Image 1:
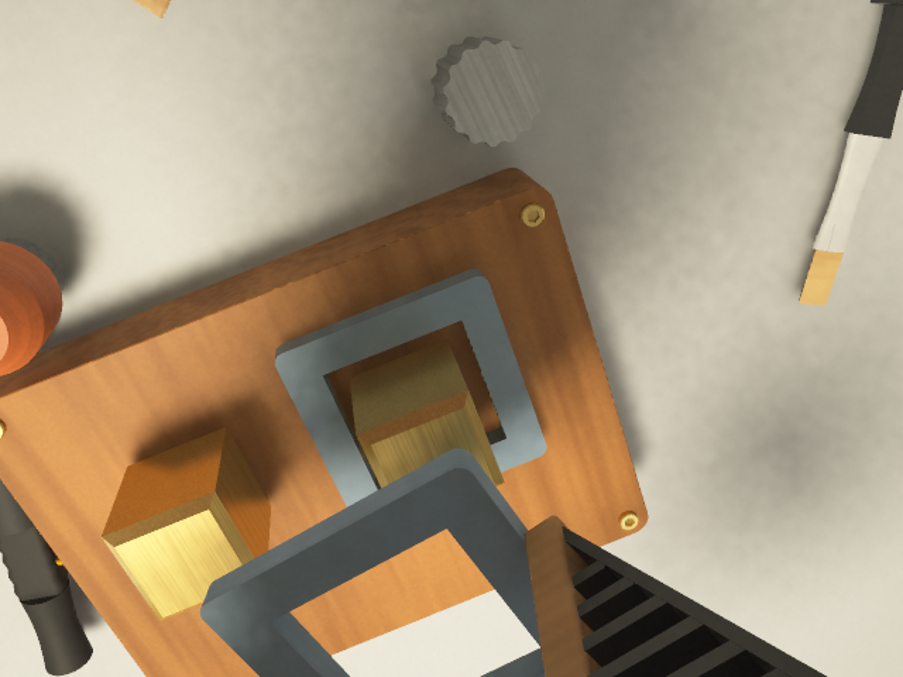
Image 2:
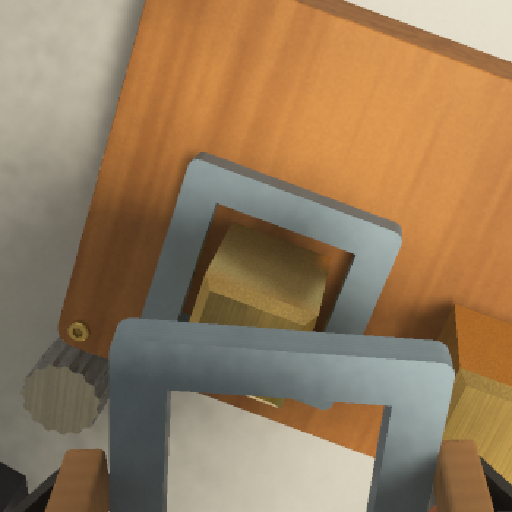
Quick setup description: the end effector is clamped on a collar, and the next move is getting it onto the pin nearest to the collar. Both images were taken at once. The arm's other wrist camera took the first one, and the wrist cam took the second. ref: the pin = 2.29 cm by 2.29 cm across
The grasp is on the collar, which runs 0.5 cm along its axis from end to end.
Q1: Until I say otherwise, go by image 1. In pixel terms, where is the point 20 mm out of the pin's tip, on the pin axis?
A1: [452, 527]
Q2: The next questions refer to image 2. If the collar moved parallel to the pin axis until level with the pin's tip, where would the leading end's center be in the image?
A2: [299, 345]
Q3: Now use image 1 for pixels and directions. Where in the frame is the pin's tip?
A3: [434, 465]
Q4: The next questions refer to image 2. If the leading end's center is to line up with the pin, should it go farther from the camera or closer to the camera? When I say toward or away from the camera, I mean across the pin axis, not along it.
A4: farther
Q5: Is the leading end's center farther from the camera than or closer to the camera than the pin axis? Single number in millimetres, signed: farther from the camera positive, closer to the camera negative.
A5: -4.4
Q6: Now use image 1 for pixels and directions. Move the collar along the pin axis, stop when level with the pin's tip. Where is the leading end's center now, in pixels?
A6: [395, 504]
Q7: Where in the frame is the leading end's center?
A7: [416, 620]
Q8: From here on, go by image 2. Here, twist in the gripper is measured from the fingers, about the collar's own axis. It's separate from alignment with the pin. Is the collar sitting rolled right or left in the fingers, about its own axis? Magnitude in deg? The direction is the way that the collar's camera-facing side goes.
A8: right, 7°
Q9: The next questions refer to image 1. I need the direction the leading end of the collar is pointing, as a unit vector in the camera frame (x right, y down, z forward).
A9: [-0.01, -0.41, 0.91]
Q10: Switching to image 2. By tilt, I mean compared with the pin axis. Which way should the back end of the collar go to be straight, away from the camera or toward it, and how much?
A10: Toward the camera, 3 degrees.
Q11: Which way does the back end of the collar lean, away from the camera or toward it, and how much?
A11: Away from the camera, 3 degrees.
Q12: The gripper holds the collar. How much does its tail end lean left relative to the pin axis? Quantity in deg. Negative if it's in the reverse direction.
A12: -9
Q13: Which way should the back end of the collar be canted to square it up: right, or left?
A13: It should be canted left.
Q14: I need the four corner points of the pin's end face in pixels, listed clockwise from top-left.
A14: [209, 290], [304, 325], [272, 403], [182, 370]
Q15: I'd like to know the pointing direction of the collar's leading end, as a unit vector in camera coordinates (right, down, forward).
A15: [-0.01, -0.41, 0.91]
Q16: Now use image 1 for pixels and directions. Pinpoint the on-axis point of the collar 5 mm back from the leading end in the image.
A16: [415, 643]
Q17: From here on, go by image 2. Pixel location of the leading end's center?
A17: [272, 456]
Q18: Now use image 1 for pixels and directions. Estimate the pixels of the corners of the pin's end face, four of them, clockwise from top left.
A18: [370, 444], [464, 407], [494, 484], [406, 520]
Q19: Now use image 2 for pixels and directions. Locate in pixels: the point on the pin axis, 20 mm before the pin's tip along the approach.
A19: [218, 411]
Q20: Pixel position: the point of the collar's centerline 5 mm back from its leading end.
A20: [271, 481]
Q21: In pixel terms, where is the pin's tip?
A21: [242, 348]
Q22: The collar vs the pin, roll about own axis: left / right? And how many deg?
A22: left, 13°
